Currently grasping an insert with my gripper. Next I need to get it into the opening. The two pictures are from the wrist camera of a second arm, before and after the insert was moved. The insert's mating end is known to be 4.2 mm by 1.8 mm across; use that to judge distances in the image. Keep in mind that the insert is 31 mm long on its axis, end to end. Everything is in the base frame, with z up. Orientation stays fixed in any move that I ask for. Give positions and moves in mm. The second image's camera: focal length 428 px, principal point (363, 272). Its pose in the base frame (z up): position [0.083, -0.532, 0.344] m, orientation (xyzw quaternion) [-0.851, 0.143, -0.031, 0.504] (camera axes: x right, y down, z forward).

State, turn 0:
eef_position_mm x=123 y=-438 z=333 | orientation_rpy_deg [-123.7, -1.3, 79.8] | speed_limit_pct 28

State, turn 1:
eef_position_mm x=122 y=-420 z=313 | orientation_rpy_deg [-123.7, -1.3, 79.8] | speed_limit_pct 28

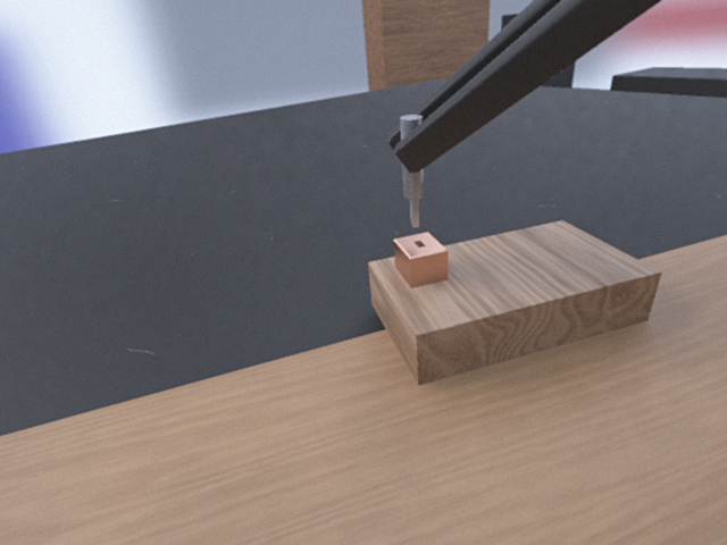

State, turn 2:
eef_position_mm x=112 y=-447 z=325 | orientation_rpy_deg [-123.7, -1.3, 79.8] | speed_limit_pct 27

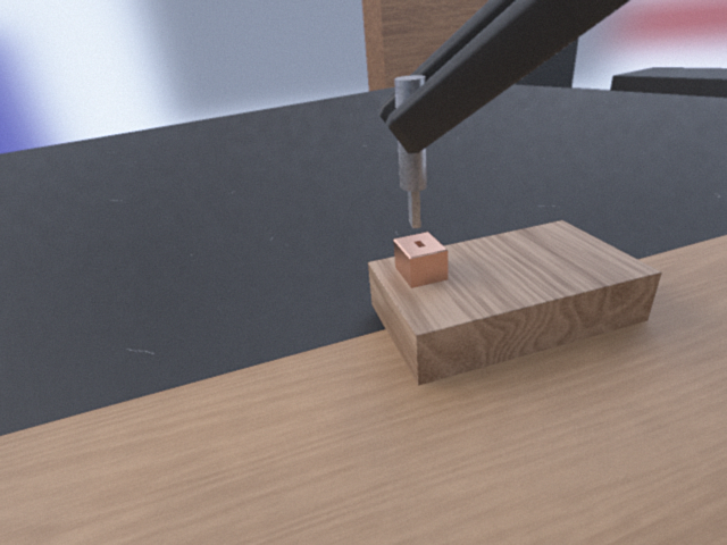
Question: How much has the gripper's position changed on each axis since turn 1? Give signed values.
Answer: x=-10 y=-27 z=12

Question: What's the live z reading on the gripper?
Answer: 325 mm

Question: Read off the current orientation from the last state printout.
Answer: [-123.7, -1.3, 79.8]

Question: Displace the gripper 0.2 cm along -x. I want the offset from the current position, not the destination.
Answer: x=-2 y=0 z=0
